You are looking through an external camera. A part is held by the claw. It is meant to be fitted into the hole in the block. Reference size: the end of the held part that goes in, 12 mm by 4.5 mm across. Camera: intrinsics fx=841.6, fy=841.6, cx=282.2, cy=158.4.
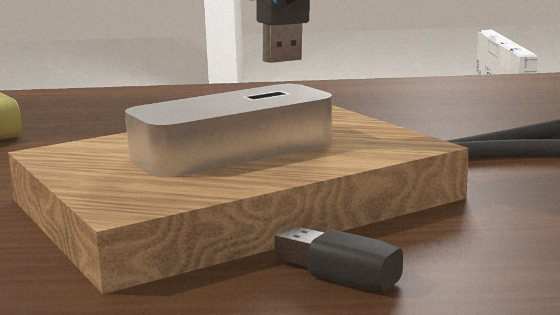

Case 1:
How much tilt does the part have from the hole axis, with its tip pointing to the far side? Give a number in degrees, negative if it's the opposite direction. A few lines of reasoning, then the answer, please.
If it were straight, the part would be seen about 80° from end-on
It's seen about 80° from end-on
Its top leans 80 - 80 = 0°
So: 0

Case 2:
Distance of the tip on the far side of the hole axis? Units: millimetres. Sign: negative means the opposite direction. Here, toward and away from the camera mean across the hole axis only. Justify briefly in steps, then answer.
Tip at [282, 60], hole at [266, 95]
Gap along the axis ≈ 11.9 mm
Pushed straight in, it lands at [283, 97]
Its miss has a component of 2.9 px to the near side
Scale that way ≈ 0.68 px/mm
Offset = 2.9 / 0.68 = 4.3 mm
So: -4.3

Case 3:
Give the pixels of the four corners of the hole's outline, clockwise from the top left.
[245, 97], [279, 91], [287, 94], [253, 99]

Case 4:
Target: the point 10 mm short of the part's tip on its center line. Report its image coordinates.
[282, 28]

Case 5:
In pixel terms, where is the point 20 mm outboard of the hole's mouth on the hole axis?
[264, 33]

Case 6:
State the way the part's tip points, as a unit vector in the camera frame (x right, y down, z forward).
[-0.02, 0.96, 0.29]

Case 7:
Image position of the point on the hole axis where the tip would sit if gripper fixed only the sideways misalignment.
[265, 59]

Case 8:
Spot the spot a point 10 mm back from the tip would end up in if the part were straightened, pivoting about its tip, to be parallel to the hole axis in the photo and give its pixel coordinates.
[281, 28]
